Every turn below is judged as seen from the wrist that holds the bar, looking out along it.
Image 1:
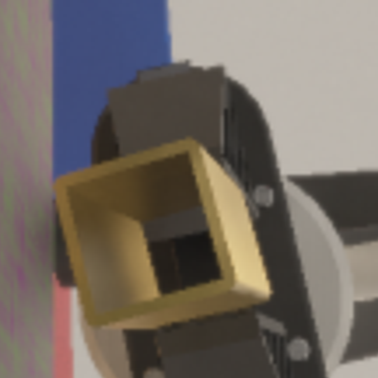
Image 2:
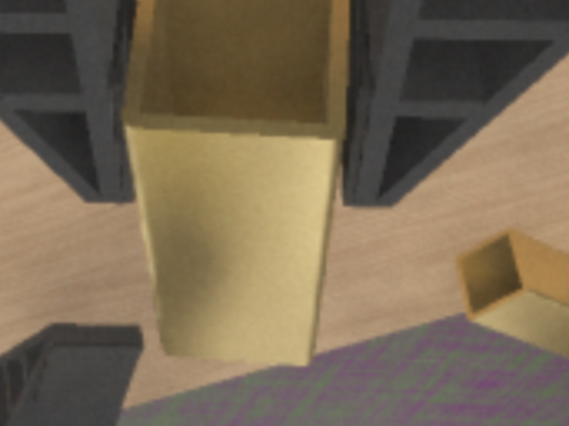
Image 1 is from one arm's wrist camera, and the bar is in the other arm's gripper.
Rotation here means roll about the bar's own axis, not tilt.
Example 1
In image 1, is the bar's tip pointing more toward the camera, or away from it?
Toward
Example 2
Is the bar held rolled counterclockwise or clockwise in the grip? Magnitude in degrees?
Clockwise, 3 deg
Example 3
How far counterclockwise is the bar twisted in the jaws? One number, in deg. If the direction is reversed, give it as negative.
-3
